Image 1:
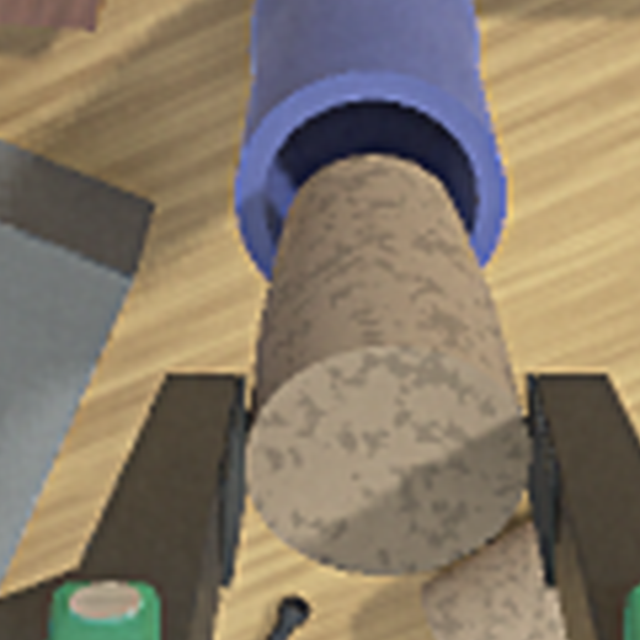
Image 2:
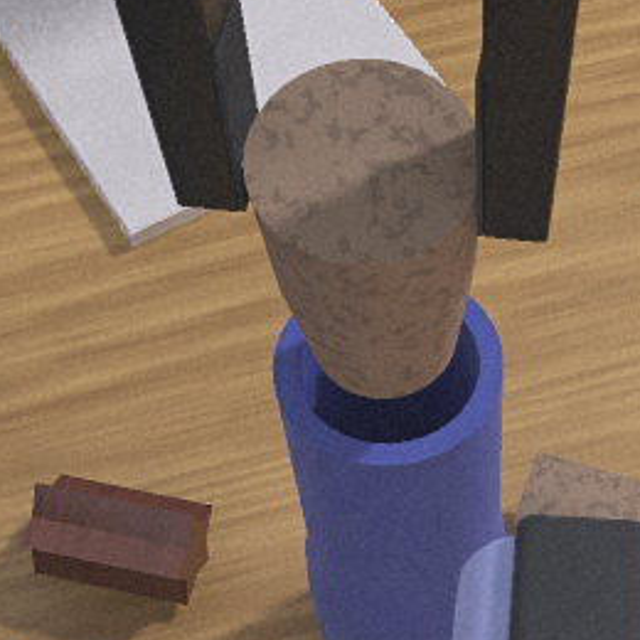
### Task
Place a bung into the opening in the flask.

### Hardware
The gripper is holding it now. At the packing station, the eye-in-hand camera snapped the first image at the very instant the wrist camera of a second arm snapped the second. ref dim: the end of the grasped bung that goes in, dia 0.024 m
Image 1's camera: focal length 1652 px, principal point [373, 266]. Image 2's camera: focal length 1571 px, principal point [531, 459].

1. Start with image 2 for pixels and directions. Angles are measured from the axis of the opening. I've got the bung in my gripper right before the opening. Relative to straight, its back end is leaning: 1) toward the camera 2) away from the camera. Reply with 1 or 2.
1
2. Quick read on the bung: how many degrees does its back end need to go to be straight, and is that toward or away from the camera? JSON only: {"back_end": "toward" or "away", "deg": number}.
{"back_end": "away", "deg": 7}
